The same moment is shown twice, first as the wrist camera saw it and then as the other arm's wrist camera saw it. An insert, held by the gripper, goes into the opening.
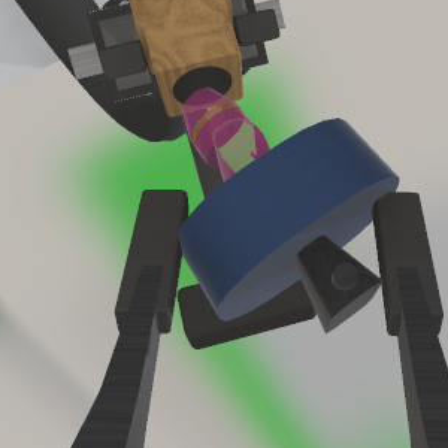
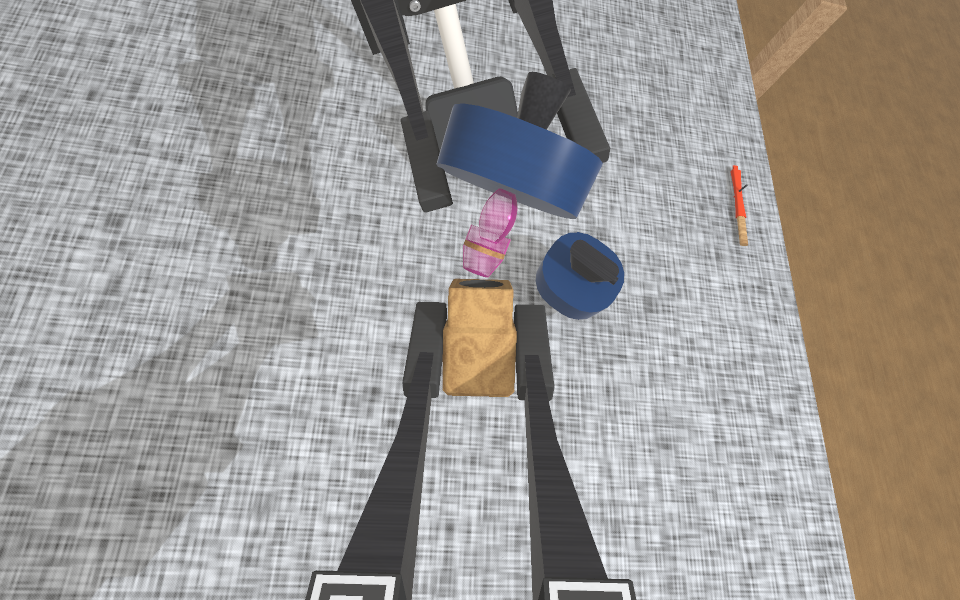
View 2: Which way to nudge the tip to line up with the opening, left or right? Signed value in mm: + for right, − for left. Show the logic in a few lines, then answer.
Tip at (475, 272), opening at (481, 283)
Gap along the axis ≈ 3.9 mm
Pushed straight in, it lands at (475, 283)
Its miss has a component of 5.8 px left
Scale that way ≈ 2.9 px/mm
Offset = 5.8 / 2.9 = 2.0 mm
So: 2.0

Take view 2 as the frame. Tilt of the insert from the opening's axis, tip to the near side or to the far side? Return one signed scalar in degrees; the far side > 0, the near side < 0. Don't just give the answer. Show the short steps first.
If it were straight, the insert would be seen about 84° from end-on
It's seen about 85° from end-on
Its back end leans 85 - 84 = 1° to the far side, so its tip points to the near side
So: -1

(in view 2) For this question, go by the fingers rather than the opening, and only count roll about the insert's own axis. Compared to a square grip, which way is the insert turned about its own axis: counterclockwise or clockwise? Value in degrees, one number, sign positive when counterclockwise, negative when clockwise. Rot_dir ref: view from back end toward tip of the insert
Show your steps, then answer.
Across its tip, its midline runs from (462, 267) to (488, 277)
Square in the fingers, that would run from (462, 267) to (488, 277)
So it's rolled about 0°
So: 0

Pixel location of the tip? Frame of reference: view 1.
(198, 102)

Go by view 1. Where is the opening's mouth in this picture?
(202, 86)

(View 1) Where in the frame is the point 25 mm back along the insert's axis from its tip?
(256, 179)

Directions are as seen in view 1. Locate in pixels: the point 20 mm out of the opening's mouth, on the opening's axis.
(222, 158)

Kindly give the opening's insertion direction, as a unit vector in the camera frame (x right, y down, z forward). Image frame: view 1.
[-0.28, -0.90, 0.33]

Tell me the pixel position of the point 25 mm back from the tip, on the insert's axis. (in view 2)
(502, 203)

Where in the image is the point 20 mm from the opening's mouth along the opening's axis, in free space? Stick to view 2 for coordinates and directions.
(482, 225)

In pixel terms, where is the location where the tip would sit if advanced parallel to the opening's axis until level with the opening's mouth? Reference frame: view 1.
(194, 89)

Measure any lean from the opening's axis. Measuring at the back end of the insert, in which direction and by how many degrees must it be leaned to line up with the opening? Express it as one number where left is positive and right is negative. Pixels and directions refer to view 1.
+19°
